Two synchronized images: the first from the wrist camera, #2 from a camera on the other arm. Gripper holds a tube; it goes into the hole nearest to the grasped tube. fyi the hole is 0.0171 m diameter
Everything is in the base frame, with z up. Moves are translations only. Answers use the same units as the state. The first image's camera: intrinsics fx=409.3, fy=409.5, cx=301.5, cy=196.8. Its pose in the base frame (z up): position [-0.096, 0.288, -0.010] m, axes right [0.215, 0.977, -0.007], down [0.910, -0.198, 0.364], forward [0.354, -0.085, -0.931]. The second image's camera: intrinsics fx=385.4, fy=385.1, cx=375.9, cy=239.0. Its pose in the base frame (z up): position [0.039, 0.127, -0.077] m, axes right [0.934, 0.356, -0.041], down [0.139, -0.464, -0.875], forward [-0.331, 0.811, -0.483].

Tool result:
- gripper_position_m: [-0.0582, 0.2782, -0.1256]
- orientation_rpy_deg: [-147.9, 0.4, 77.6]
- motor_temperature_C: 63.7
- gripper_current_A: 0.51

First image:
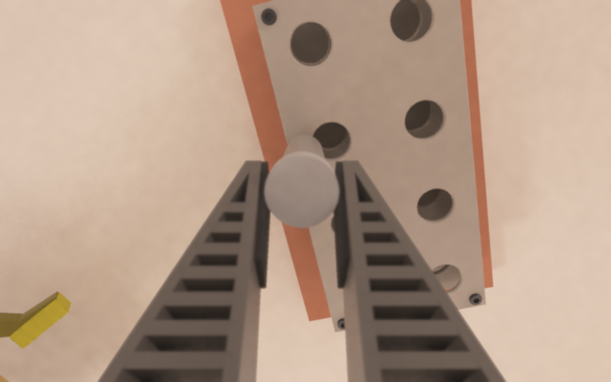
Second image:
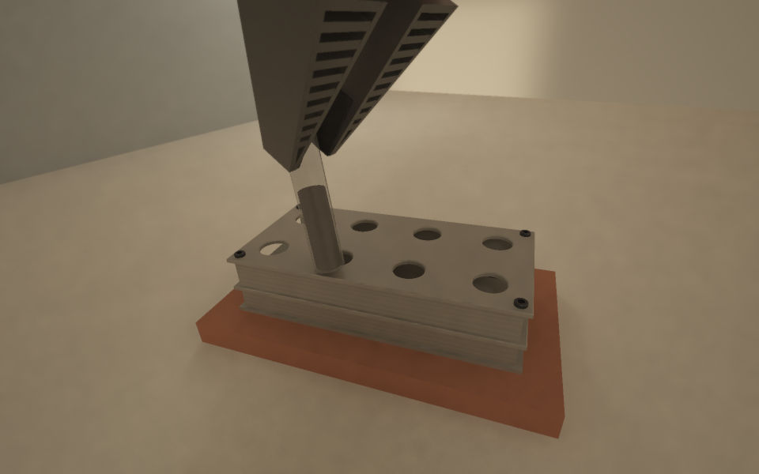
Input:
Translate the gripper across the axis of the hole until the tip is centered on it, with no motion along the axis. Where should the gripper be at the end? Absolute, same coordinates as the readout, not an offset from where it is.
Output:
[-0.0602, 0.2909, -0.1256]

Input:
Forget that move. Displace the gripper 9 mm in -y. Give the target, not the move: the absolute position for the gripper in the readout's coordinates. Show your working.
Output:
Now at [-0.0582, 0.2782, -0.1256]
Move by [0.0000, -0.0090, 0.0000]
x: -0.0582 + 0.0000 = -0.0582
y: 0.2782 - 0.0090 = 0.2692
z: -0.1256 + 0.0000 = -0.1256
=> [-0.0582, 0.2692, -0.1256]
